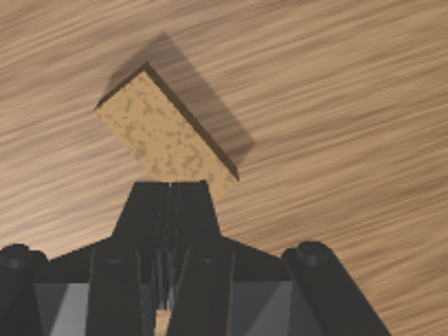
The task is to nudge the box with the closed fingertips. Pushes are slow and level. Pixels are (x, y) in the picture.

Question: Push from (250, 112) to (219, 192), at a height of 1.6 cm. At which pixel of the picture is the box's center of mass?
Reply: (168, 140)

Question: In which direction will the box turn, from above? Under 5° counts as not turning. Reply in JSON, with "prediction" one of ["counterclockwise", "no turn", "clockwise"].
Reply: {"prediction": "clockwise"}
